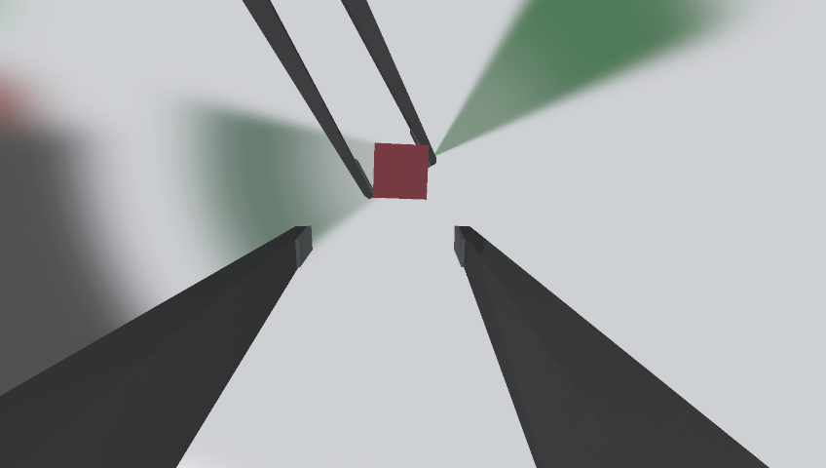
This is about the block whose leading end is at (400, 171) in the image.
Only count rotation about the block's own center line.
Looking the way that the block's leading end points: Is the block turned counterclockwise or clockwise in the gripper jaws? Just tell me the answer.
counterclockwise

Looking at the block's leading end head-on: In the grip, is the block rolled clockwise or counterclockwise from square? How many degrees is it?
clockwise, 30.2°
